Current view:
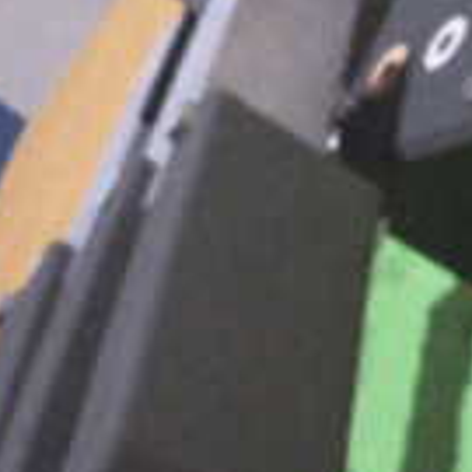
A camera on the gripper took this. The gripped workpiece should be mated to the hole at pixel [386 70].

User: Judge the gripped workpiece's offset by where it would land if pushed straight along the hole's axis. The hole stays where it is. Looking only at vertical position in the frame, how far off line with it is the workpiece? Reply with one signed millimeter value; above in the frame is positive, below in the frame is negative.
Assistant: -8 mm
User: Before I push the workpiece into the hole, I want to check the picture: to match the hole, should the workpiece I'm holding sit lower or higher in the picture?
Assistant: higher
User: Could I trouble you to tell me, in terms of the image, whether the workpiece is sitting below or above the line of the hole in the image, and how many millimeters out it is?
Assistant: Below, 8 mm
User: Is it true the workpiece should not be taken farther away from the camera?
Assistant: No
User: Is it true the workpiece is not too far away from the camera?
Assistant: Yes
